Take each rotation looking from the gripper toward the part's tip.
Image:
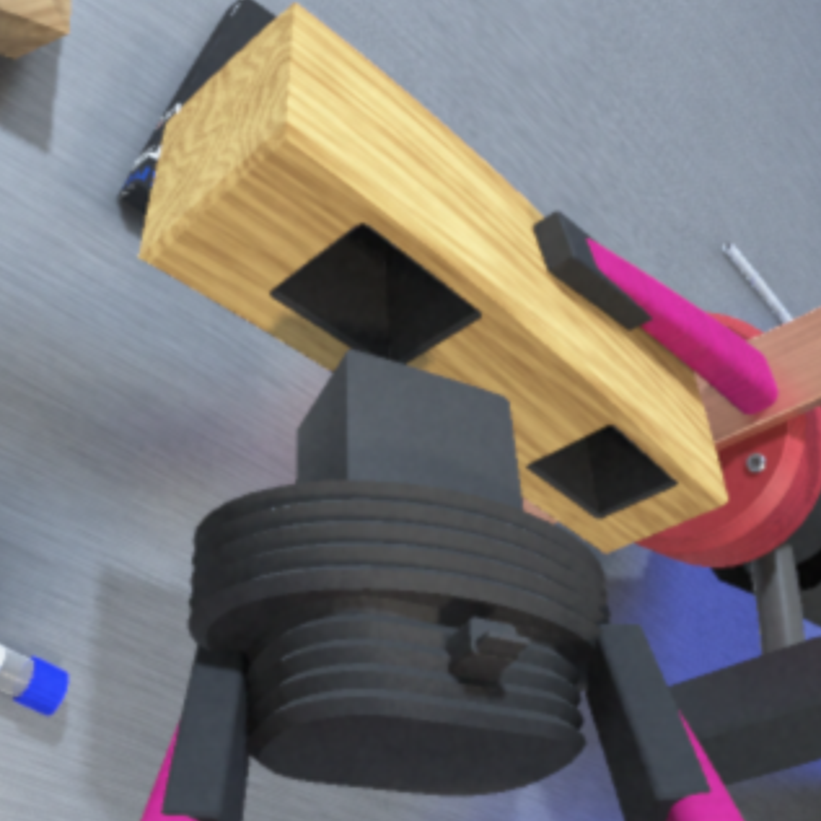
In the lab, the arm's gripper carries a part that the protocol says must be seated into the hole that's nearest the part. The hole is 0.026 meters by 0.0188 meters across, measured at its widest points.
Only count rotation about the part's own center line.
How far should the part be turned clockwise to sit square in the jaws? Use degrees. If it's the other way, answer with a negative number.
-26
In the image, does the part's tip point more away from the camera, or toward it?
away
